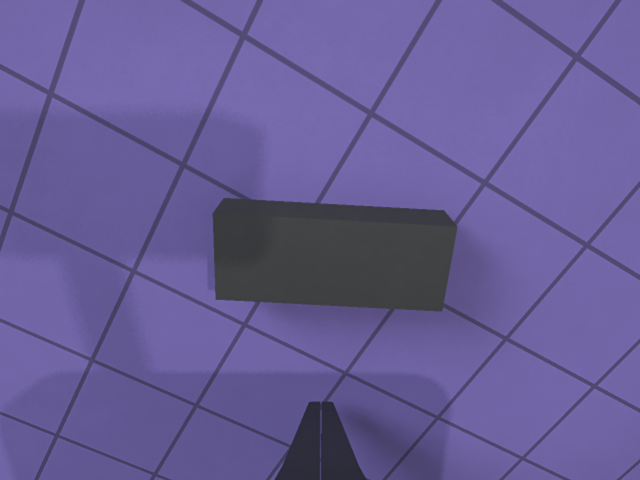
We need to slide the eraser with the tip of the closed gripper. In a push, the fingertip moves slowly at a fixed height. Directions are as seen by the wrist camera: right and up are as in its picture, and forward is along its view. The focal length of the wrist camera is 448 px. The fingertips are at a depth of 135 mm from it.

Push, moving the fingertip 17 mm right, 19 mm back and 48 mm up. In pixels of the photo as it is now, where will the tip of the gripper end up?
(386, 246)

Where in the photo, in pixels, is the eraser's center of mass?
(331, 254)

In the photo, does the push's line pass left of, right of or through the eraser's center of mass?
Right of it

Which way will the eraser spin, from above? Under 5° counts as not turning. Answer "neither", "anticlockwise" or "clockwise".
anticlockwise
